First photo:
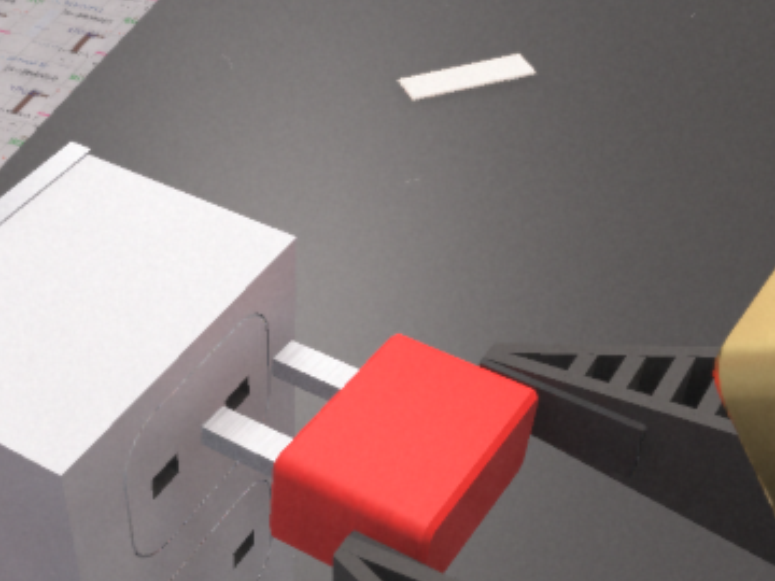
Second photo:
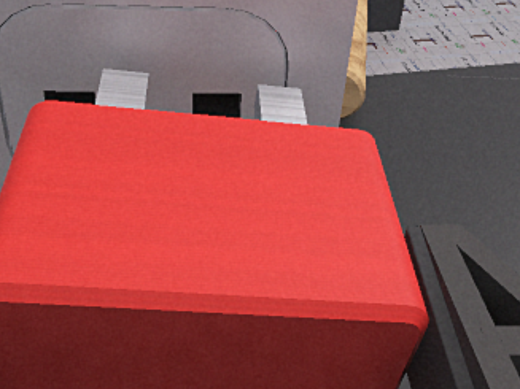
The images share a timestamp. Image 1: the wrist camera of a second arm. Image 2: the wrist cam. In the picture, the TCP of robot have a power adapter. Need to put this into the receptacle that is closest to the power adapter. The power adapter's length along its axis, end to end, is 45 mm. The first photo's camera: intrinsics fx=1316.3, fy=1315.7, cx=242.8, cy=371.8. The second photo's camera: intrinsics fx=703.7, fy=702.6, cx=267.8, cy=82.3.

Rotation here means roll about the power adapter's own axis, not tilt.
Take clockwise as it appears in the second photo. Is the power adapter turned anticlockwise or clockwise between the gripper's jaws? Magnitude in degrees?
Clockwise, 6 degrees
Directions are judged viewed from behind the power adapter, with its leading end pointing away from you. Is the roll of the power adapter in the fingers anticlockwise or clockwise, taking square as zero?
Clockwise
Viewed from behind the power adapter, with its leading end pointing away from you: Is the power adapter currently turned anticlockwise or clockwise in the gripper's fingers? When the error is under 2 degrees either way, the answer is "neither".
Clockwise
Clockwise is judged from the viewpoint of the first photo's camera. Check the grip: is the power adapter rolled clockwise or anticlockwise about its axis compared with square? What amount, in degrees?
Clockwise, 6 degrees
